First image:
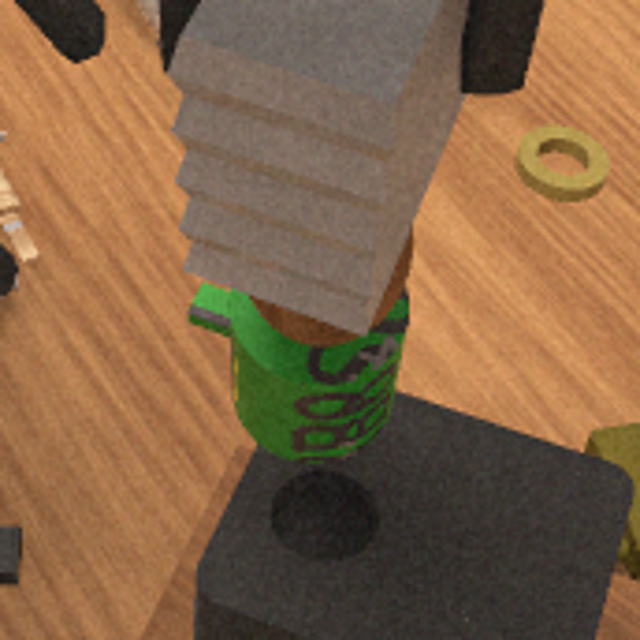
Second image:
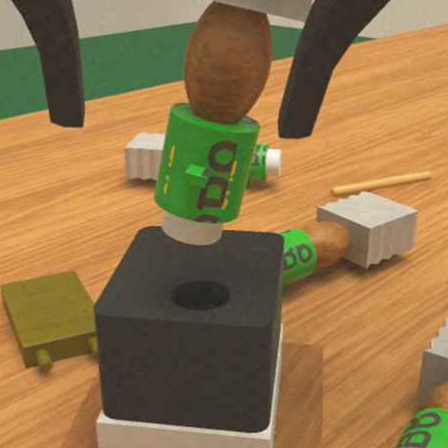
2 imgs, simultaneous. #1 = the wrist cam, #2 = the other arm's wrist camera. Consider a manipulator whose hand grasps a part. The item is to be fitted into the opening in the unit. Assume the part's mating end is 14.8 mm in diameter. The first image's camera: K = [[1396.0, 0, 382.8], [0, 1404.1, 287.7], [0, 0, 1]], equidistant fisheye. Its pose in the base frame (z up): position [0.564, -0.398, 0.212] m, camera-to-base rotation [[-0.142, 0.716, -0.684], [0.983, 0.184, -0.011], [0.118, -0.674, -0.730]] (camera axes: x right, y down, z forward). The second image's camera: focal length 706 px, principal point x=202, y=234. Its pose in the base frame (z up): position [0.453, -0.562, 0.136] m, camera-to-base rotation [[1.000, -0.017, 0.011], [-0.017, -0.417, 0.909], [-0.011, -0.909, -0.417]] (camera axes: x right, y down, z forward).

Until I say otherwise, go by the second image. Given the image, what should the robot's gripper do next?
Tilt the part's upper end 12.3 deg to the left, pivoting on its tip. Move the part 2.2 mm to the right and 4.0 mm away from the viewer. Then slide it straight in.
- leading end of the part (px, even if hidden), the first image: x=310, y=413
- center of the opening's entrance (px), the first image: x=324, y=515
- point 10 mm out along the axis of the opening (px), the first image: x=331, y=475
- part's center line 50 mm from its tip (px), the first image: x=329, y=200
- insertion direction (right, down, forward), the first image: [-0.12, 0.67, 0.73]
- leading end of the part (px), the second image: x=190, y=231
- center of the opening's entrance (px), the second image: x=200, y=294
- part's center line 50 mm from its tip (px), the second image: x=236, y=22
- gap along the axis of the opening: 19.9 mm
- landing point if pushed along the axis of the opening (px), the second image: x=192, y=302
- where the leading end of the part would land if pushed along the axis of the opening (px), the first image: x=300, y=497
